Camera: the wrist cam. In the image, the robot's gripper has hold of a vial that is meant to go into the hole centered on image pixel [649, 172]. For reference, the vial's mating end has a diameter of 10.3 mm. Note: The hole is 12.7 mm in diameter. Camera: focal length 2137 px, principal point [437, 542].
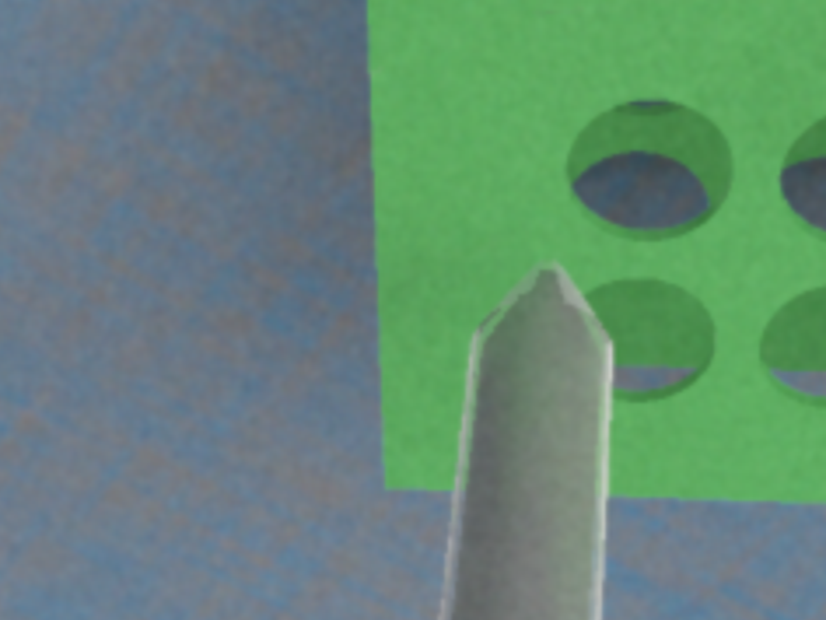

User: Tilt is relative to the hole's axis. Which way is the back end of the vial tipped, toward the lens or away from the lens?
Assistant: Away from the lens
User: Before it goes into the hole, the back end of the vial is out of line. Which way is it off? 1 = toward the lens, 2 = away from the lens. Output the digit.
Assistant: 2
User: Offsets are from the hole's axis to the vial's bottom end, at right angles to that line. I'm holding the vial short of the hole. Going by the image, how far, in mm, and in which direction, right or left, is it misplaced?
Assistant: 7.5 mm, left
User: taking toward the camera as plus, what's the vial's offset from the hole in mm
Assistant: -5.0 mm
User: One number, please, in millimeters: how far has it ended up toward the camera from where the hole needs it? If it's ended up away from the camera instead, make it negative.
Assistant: -5.0 mm
